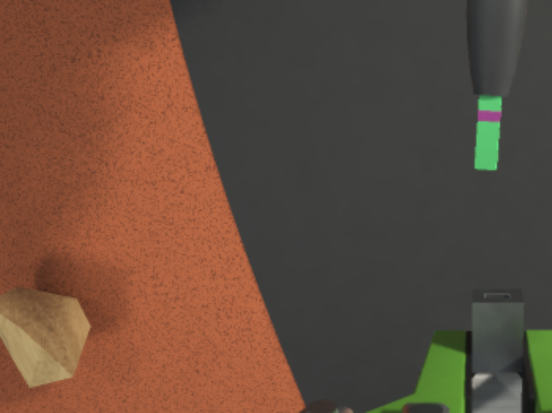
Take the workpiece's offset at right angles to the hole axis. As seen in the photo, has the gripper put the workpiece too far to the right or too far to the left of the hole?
It has put it too far to the left.

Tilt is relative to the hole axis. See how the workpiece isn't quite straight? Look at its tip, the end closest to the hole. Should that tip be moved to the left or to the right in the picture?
Right

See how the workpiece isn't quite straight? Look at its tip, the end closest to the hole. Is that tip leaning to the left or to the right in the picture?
Left

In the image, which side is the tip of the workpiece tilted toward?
Left
